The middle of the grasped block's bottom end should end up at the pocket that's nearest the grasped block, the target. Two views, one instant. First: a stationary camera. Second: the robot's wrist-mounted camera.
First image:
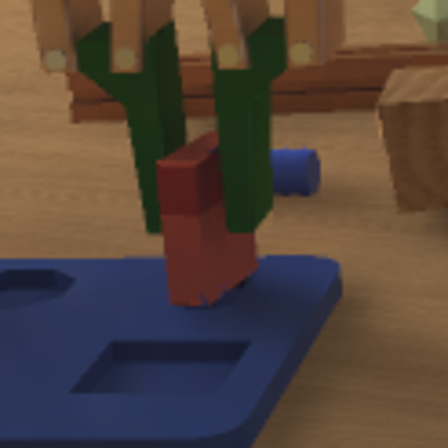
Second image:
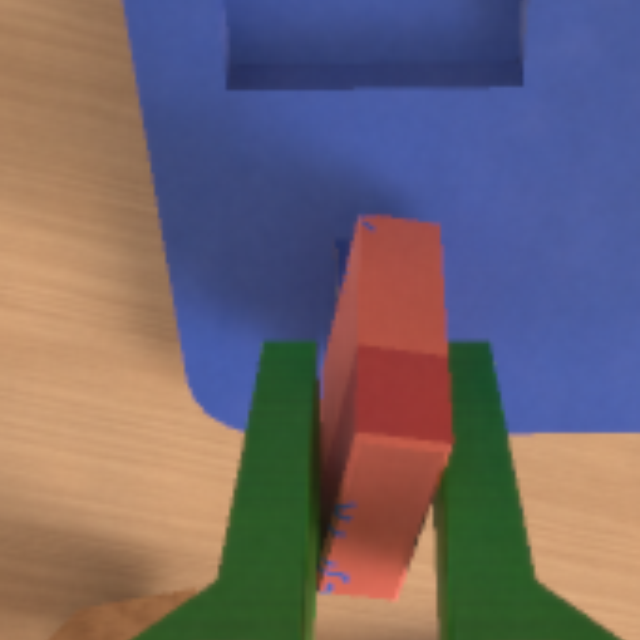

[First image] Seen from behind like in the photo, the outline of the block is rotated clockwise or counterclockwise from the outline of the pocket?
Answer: clockwise
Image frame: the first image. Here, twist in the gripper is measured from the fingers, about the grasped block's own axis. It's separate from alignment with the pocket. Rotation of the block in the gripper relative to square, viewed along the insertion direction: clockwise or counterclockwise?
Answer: Clockwise
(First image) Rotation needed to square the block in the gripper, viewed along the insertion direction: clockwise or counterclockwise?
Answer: Counterclockwise
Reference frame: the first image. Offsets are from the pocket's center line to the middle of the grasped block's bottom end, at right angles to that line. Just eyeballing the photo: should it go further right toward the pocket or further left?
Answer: It should go further right.
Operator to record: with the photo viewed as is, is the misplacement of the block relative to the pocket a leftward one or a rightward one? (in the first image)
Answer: Leftward
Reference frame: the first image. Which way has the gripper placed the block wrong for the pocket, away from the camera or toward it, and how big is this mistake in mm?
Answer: Toward the camera, 5 mm.
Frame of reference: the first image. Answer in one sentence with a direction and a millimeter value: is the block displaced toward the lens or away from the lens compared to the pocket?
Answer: It is displaced 5 mm toward the lens.
